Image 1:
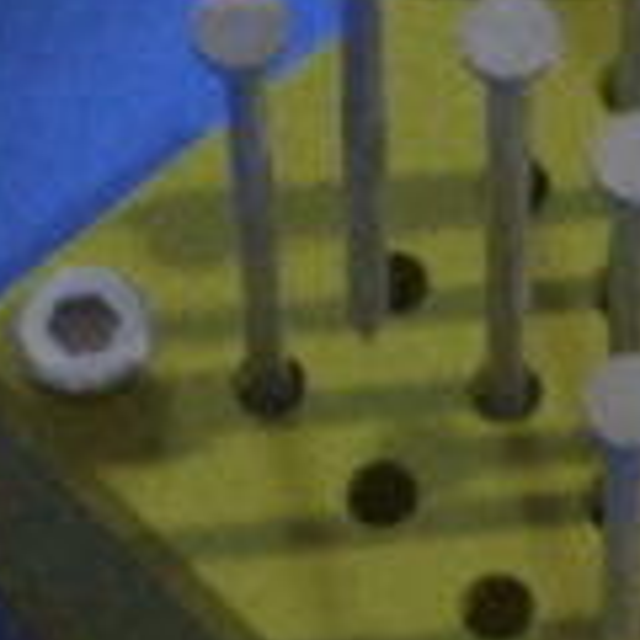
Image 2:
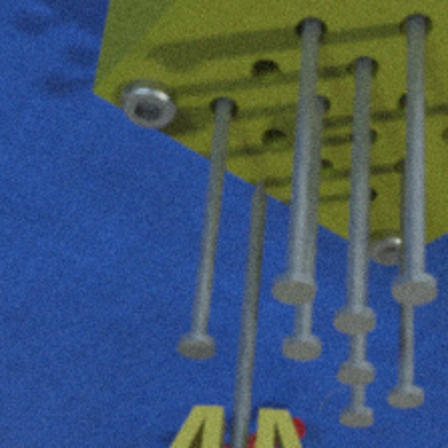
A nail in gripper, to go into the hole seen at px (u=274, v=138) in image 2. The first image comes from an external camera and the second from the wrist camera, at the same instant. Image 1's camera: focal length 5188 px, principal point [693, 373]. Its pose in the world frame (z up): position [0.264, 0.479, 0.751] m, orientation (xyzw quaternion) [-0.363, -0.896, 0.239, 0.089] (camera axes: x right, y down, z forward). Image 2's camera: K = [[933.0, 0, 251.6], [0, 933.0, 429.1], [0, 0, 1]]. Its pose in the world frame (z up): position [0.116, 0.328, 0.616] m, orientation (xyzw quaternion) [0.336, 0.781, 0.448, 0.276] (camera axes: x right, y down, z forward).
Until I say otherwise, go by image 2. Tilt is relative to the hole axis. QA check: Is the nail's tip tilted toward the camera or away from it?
The tip is tilted 3° away from the camera.
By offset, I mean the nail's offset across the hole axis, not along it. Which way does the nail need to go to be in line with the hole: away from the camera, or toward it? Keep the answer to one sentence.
It needs to go away from the camera.
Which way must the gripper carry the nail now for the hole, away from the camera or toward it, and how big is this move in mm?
Away from the camera, 3.3 mm.
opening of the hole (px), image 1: [381, 494]
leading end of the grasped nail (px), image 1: [367, 343]
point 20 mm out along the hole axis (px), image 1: [374, 307]
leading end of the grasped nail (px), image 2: [261, 179]
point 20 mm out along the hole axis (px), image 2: [263, 266]
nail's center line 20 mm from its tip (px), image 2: [249, 314]
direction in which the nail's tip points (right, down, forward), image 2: [0.07, -0.89, 0.45]
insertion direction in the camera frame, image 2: [0.08, -0.91, 0.41]
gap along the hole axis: 9.5 mm
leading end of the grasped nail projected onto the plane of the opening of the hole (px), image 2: [266, 120]
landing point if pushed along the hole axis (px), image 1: [370, 431]
